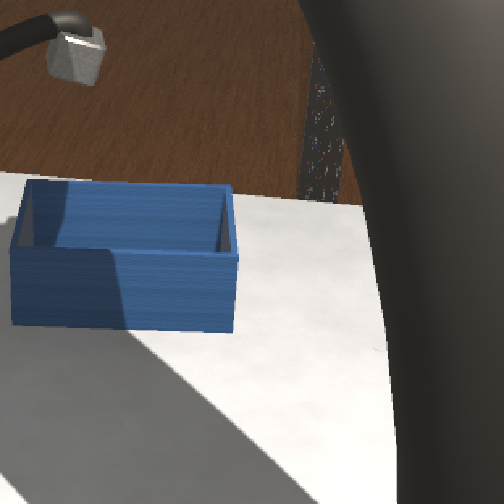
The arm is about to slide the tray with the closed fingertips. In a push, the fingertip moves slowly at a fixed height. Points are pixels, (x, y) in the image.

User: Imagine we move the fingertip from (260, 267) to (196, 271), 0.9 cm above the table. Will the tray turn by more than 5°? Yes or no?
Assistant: No
